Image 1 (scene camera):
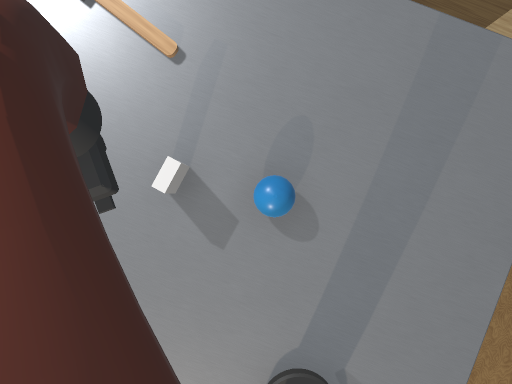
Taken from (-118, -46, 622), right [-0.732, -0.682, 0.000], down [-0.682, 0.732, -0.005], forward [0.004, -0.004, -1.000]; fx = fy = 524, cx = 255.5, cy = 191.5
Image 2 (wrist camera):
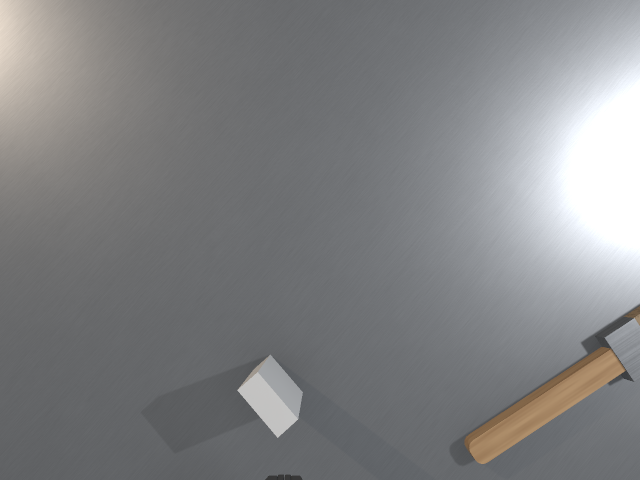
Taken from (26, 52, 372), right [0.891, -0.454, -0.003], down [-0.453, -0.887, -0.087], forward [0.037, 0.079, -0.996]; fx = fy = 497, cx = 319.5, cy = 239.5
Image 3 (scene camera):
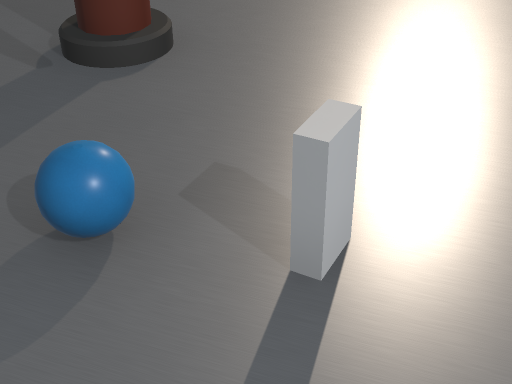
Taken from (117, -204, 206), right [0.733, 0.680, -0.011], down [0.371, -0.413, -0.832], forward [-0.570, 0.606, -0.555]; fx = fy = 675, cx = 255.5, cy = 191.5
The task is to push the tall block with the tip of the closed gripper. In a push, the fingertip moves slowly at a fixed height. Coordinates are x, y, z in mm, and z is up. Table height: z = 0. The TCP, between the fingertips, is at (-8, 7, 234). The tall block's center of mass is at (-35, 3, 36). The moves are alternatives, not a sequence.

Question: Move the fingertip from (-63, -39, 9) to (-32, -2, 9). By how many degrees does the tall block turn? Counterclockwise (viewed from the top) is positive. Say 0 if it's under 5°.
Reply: 40

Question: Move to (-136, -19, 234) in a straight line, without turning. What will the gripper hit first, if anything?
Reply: Nothing

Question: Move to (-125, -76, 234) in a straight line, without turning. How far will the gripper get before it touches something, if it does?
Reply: All the way
